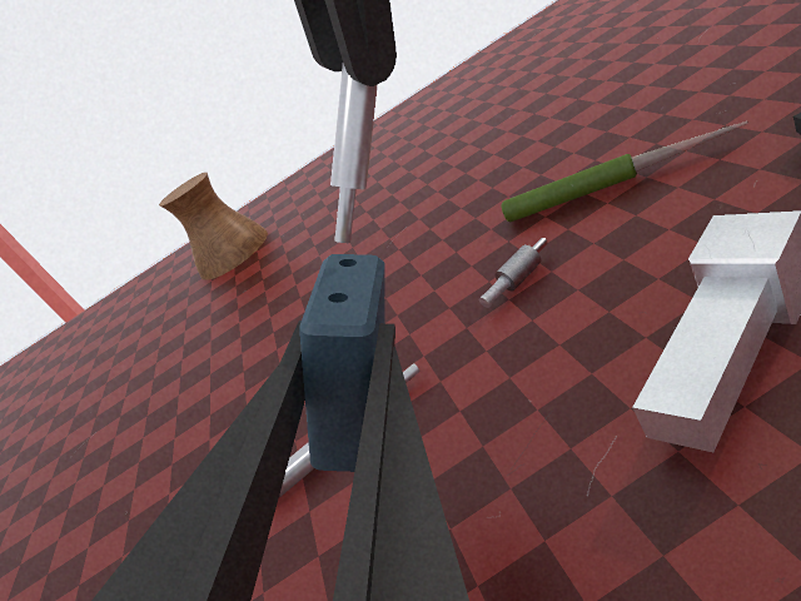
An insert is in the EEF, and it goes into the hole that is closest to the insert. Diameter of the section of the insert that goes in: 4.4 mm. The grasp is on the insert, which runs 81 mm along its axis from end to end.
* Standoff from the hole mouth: 6.7 mm
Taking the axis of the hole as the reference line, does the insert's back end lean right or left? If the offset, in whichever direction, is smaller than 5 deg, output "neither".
Right
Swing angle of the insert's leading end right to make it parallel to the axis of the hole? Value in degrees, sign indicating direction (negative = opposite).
8
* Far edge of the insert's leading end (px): [342, 241]
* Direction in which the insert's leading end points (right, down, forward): [-0.12, 0.97, 0.19]
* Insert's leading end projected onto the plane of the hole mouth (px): [343, 264]
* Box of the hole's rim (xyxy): [338, 258, 356, 266]
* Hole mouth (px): [347, 262]
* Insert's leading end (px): [342, 242]
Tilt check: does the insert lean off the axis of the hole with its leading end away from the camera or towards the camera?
Towards
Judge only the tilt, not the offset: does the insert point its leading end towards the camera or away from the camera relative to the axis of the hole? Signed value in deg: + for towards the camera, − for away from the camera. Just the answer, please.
18
